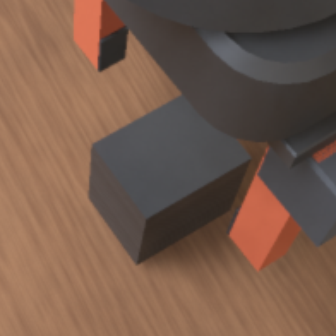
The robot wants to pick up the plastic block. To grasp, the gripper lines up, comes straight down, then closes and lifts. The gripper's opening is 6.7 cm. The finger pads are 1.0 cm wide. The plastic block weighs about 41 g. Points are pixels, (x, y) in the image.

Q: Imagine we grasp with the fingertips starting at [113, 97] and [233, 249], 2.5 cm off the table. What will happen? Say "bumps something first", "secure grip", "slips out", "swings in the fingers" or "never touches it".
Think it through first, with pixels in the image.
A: Way in: clear.
The fingers overlap it by 1.2 cm from their tips.
Width at the pads: 3.0 cm
Once gripped, the pads press on it head-on.
Weight: about 41 g
Center of mass: [164, 179], 0.1 cm horizontally from the middle of where it's gripped
The pads can hold that.
Answer: secure grip
